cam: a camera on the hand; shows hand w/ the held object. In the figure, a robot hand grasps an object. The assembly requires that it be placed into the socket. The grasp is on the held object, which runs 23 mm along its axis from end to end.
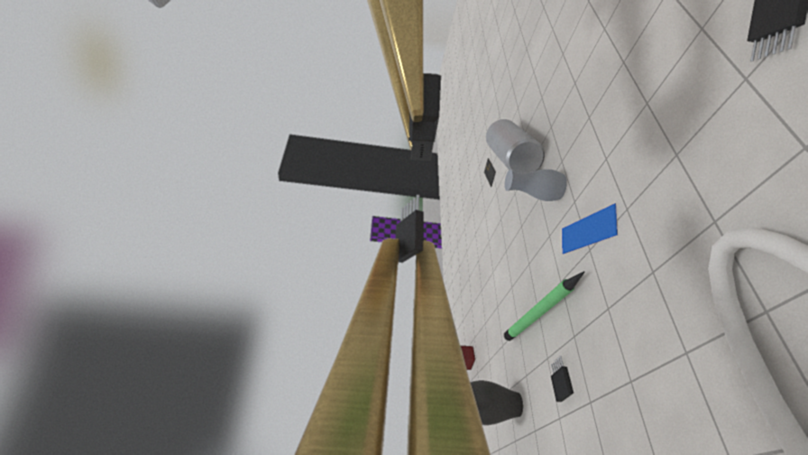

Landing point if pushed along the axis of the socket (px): [413, 148]
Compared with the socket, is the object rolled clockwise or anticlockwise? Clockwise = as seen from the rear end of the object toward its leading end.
Clockwise
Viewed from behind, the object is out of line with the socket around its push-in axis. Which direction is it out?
Clockwise
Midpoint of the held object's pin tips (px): [409, 202]
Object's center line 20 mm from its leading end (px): [408, 249]
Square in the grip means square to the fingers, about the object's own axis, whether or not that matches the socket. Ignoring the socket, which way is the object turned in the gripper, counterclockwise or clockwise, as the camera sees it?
It's turned clockwise in the gripper.
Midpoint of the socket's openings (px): [421, 151]
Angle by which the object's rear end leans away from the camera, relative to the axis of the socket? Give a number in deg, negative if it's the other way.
-12
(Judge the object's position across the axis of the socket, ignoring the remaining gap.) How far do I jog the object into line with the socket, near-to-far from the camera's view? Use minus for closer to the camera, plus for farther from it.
+2.4 mm
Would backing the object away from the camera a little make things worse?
No
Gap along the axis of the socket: 22.4 mm
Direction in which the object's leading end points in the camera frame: [0.03, -0.92, 0.40]
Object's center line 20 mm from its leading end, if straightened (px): [407, 252]
